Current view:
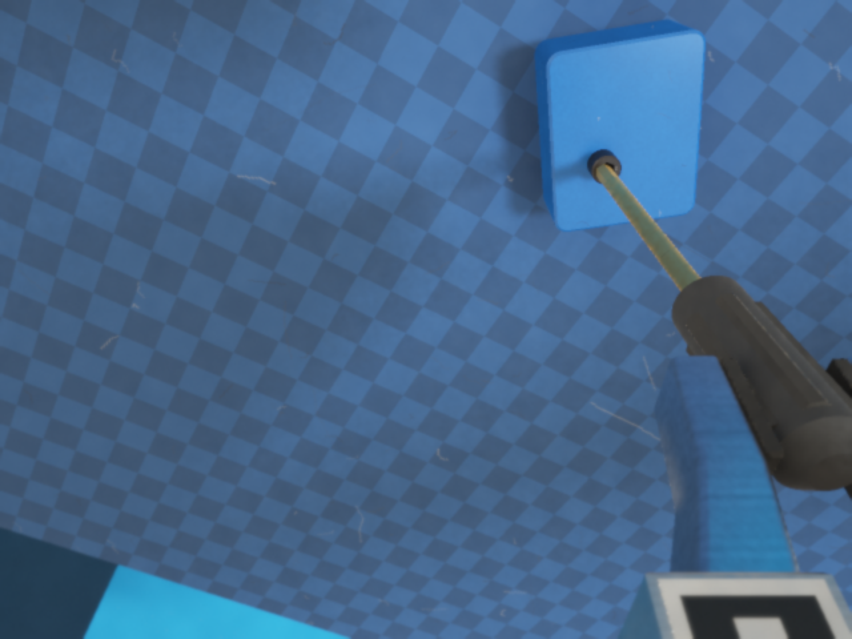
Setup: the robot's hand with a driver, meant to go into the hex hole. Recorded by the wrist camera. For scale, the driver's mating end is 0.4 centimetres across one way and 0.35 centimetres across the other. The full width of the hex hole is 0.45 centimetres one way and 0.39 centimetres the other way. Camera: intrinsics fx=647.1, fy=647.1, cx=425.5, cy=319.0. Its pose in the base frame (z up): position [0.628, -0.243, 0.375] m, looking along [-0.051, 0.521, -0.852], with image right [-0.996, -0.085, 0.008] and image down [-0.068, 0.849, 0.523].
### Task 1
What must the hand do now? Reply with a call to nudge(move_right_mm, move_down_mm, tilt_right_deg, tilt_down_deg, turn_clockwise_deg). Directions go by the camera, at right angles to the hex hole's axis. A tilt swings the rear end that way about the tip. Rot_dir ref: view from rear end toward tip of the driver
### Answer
nudge(1.0, -0.1, -1, 0, -4)
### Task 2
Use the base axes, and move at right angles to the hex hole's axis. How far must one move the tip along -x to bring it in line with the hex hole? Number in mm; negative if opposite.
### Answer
1.0
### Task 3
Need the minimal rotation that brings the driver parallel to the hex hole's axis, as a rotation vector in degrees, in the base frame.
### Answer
[0, 1, 0]
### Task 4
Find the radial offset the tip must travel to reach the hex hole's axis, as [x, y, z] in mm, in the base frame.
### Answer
[-1.0, -0.2, 0.0]
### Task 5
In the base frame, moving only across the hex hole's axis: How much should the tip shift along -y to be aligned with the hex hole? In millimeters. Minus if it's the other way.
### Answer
0.2
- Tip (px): (603,171)
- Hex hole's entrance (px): (606,170)
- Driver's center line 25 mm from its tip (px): (631,207)
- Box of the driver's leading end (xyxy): [596, 164, 610, 178]
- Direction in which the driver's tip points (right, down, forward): [-0.02, -0.52, 0.85]
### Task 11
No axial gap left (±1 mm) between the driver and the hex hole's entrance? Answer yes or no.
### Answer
Yes
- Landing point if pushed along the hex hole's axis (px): (602,171)
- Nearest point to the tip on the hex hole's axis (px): (607,170)
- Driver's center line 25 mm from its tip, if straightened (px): (629,207)
